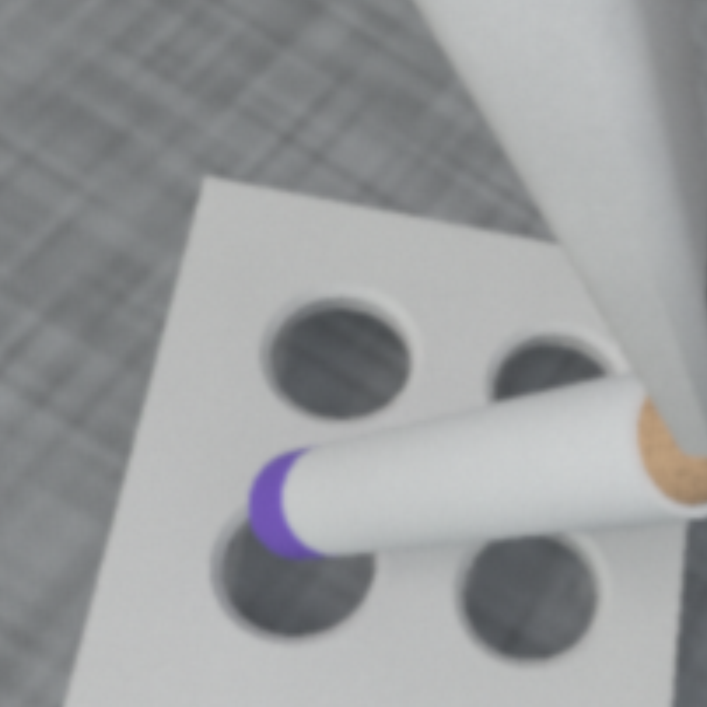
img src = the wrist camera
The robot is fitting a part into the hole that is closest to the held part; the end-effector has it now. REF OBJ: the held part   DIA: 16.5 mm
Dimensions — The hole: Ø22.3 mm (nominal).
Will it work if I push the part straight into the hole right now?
Not yet. Tilt the part's upper end 25° left and 15° away from the camera, pivoting on its leading end. Move the part 0.007 m toward the camera. Then guide it straight in.

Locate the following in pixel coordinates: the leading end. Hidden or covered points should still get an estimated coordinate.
[300, 504]

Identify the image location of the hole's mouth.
[300, 562]

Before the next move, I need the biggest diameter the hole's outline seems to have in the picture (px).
156 px

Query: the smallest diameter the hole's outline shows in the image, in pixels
139 px

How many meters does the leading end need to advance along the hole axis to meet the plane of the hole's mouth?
Hard to tell when looking along the axis: probably 0.000 to 0.020 m. A look from the side would settle it.

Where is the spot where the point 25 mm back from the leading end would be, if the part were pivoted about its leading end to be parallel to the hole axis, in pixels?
[295, 451]

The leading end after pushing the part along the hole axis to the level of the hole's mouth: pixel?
[301, 519]

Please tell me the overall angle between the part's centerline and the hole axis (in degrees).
29°
